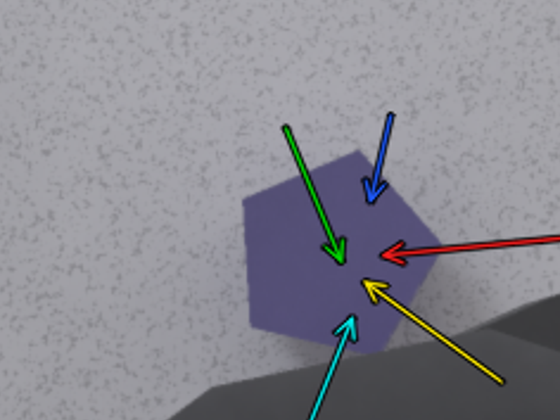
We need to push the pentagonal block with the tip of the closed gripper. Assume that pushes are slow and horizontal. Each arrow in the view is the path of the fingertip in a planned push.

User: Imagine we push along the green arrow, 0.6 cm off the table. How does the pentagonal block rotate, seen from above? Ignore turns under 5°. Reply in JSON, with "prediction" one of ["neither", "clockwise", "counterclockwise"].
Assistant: {"prediction": "neither"}

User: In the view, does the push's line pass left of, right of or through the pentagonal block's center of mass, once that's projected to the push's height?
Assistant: Through it

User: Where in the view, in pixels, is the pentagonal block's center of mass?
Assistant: [339, 259]

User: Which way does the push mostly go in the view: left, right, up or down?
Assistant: down

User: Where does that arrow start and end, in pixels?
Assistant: From [285, 127] to [341, 260]
